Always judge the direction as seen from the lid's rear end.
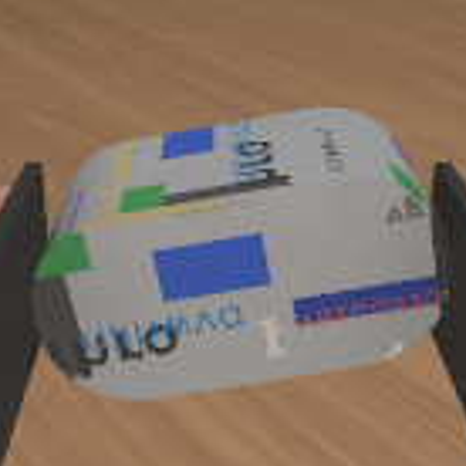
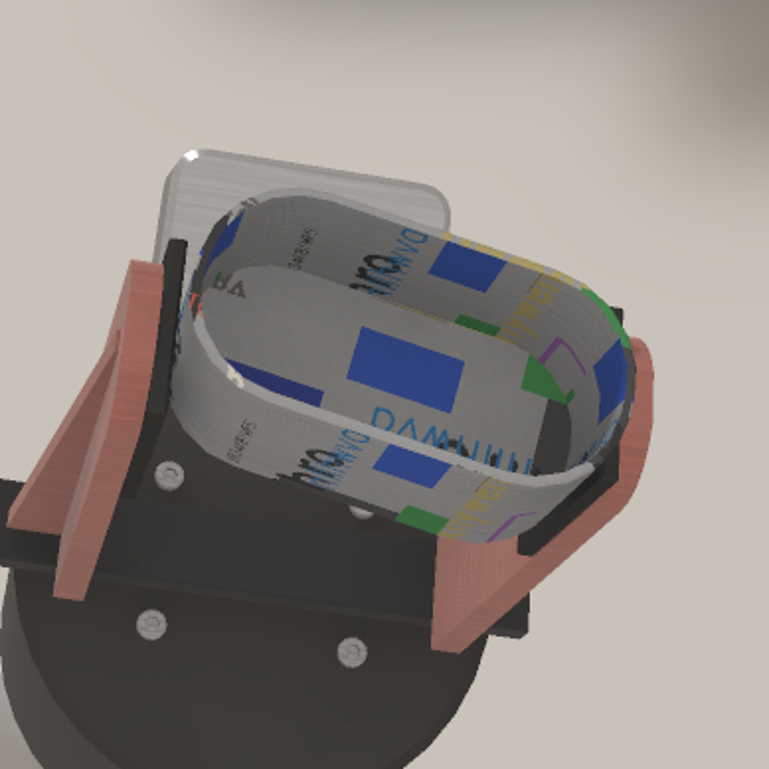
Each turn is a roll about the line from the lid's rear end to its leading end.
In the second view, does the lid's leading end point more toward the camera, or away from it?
toward

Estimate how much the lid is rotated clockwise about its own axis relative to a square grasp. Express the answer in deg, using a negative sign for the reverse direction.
-11
